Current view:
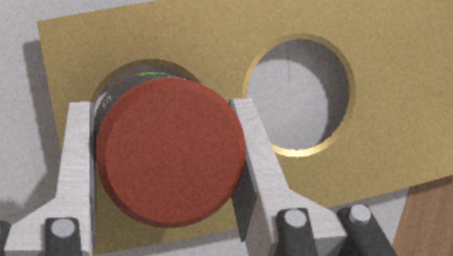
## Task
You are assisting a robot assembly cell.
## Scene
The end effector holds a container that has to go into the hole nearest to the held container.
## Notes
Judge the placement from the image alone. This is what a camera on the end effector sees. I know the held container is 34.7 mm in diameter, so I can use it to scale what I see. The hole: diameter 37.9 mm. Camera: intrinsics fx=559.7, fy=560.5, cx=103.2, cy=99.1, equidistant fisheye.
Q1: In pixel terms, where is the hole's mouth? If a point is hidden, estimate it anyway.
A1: (150, 123)
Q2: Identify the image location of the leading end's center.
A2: (150, 129)
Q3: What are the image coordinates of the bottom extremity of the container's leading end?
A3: (149, 178)
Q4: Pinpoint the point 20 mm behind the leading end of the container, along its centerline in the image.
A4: (159, 139)
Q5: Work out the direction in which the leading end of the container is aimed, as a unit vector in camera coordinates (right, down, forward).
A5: [-0.04, -0.08, 1.00]
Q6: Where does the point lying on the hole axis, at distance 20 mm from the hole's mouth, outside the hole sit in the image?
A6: (157, 135)
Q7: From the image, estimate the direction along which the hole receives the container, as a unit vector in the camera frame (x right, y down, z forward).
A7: [-0.01, -0.13, 0.99]
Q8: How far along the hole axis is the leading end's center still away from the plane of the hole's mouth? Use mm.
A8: Can't tell exactly when looking along the axis: roughly 5 to 24 mm. A side view would settle it.
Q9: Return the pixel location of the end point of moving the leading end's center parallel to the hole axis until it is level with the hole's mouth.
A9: (146, 122)
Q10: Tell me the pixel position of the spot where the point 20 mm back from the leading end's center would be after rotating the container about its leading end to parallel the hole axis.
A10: (157, 142)
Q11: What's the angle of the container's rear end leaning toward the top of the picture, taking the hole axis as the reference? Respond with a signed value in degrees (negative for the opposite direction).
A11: 3
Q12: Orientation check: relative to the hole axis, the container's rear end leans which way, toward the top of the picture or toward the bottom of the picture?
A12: Up
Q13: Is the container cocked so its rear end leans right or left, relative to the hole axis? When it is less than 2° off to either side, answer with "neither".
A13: neither
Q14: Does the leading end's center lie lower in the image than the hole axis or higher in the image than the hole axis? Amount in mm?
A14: 0.3 mm higher
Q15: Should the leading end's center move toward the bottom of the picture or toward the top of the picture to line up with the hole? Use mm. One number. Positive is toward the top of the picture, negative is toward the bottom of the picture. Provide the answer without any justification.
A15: -0.3
